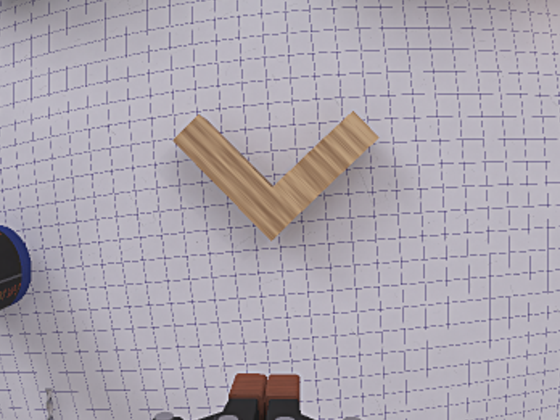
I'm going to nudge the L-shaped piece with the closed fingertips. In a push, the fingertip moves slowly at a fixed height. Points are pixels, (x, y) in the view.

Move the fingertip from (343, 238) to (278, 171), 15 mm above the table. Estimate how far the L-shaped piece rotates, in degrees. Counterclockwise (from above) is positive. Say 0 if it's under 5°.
0
